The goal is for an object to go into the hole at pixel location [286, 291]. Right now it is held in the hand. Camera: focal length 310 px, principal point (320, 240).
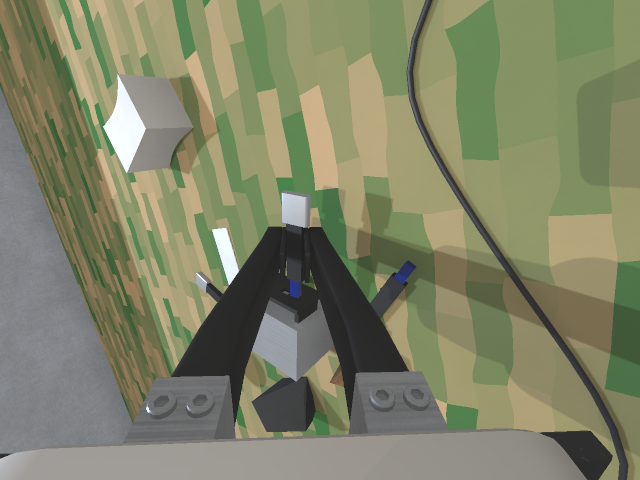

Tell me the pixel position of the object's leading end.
(295, 295)
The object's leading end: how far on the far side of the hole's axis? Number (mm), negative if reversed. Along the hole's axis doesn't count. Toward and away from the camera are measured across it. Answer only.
-8.5
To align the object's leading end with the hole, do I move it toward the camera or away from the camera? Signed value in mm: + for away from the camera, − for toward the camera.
8.5
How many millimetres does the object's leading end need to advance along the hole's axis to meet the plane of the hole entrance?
2.5 mm
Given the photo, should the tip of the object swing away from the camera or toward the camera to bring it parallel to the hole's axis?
Toward
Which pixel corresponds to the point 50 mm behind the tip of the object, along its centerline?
(295, 219)
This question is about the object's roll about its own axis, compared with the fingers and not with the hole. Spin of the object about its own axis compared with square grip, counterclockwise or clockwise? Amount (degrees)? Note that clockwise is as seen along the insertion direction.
Can't tell exactly from this view: somewhere between 71° clockwise and 24° clockwise. I'd look again from closer, or from another side.
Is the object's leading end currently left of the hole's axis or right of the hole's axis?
Right
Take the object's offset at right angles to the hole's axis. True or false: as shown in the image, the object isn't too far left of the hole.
True
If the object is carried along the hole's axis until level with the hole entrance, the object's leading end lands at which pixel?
(295, 298)
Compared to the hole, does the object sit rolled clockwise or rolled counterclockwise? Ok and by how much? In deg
Unclear from this view: somewhere between 8° clockwise and 38° counterclockwise. I'd look again from closer, or from another side.
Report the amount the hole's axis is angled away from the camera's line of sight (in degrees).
57°
